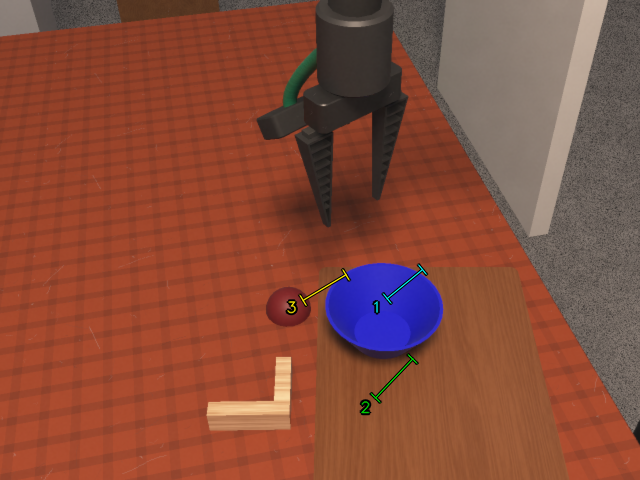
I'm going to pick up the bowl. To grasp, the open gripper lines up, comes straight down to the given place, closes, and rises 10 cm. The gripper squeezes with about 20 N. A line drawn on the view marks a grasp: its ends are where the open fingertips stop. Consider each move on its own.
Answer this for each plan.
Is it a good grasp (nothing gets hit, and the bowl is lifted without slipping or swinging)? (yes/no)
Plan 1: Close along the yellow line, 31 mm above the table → no
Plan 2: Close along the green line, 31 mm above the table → no
